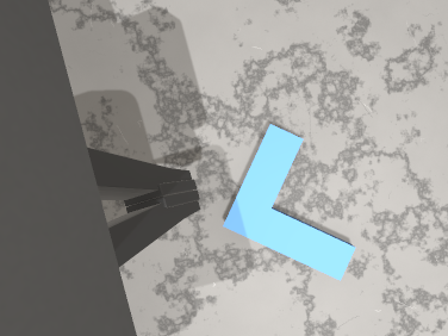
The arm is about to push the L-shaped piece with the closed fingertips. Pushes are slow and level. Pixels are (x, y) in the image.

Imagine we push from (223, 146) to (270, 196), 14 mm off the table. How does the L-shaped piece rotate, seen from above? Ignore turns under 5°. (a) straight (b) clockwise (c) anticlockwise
a
